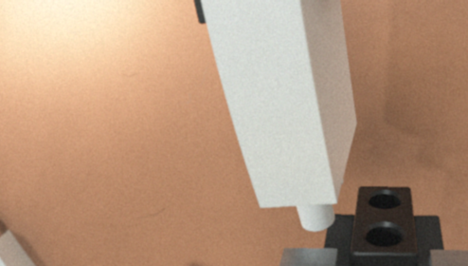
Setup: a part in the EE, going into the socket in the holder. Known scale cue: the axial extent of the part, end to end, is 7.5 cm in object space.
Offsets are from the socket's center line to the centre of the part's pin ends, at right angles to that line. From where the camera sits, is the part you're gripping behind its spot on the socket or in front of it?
Behind

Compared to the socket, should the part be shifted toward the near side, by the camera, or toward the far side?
Toward the near side, 5.5 mm.

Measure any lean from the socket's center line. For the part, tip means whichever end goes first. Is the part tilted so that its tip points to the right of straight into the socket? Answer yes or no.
yes

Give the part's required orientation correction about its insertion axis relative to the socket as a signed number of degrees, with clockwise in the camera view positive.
-3°

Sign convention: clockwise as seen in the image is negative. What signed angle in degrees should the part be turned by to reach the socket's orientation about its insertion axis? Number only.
3

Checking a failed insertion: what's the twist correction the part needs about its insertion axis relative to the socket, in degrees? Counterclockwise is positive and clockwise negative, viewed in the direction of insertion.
3°

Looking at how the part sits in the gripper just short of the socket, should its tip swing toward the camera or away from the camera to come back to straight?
Its tip should swing 5° toward the camera.

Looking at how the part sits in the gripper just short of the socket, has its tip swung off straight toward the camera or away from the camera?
Its tip has swung 5° away from the camera.

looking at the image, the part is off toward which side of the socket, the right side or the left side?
the left side

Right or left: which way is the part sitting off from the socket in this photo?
left

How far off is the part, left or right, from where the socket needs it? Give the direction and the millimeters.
16.2 mm left
